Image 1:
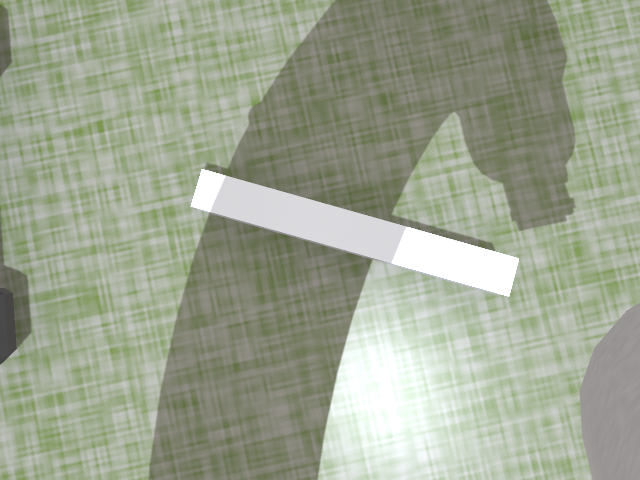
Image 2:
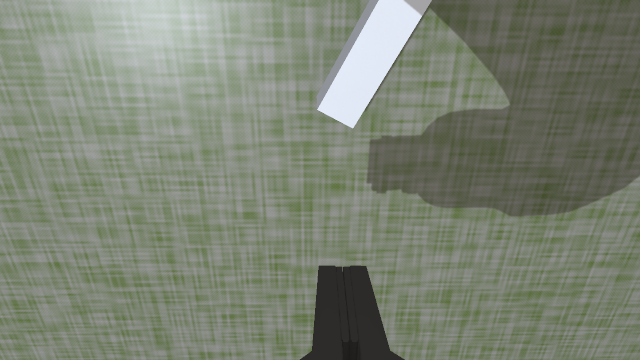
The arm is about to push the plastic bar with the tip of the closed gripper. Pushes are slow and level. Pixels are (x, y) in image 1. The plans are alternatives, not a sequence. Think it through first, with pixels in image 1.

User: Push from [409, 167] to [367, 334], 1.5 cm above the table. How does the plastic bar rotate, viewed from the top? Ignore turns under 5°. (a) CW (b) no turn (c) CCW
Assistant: Center of mass: [352, 233]
Looking along the push, its line passes 1.7 cm left of the center of mass.
Pushing on the left turns it clockwise.
Answer: a

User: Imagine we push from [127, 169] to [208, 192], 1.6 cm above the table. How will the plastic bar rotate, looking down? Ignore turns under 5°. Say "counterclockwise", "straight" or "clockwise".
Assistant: Center of mass: [352, 233]
The line of the push goes through the center of mass.
That leaves almost no lever to turn it.
Answer: straight

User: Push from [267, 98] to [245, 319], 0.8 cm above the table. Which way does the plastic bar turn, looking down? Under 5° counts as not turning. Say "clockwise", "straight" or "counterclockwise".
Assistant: Center of mass: [352, 233]
Looking along the push, its line passes 4.6 cm right of the center of mass.
Pushing on the right turns it counterclockwise.
Answer: counterclockwise

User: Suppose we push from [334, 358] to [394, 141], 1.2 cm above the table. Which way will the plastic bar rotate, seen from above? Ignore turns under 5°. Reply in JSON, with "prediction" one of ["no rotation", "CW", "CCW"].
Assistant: Center of mass: [352, 233]
Looking along the push, its line passes 0.7 cm right of the center of mass.
Pushing on the right turns it counterclockwise.
Answer: {"prediction": "CCW"}

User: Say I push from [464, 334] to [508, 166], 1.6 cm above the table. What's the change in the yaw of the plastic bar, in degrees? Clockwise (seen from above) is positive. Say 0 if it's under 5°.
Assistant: Center of mass: [352, 233]
Looking along the push, its line passes 6.0 cm right of the center of mass.
Pushing on the right turns it counterclockwise.
Answer: -38
